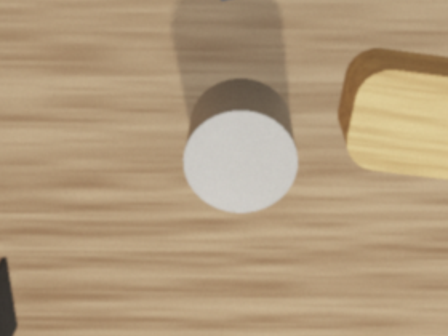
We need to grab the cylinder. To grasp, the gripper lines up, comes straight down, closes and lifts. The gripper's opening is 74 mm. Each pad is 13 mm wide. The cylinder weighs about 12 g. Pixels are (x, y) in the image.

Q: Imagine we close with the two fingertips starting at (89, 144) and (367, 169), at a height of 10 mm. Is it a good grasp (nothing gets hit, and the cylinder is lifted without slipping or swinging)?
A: Yes
